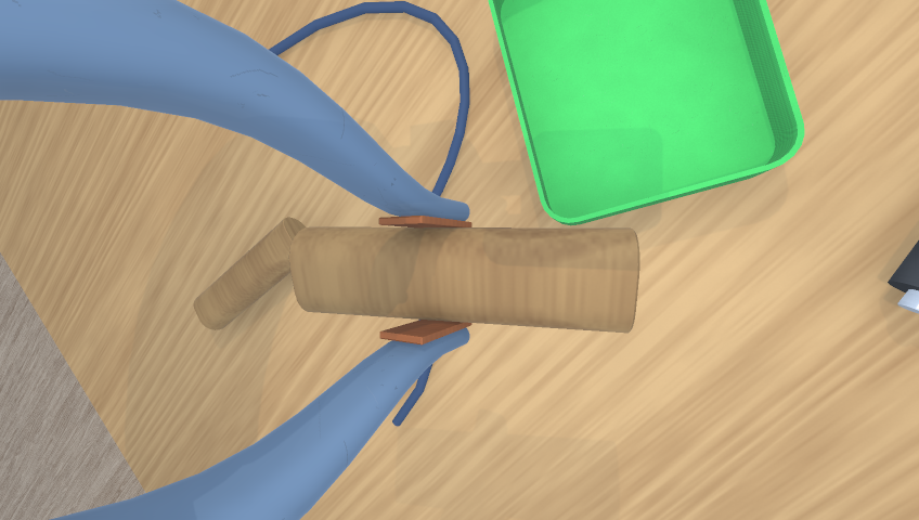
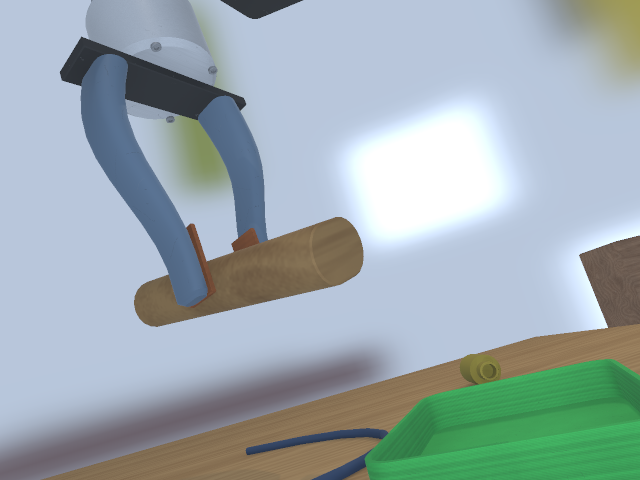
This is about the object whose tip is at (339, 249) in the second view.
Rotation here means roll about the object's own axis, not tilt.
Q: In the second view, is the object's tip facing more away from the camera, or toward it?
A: toward

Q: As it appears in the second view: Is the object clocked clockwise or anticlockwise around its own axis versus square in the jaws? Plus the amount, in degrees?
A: anticlockwise, 15 deg

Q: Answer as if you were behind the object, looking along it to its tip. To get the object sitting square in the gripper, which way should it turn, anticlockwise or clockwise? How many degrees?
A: anticlockwise, 15 deg
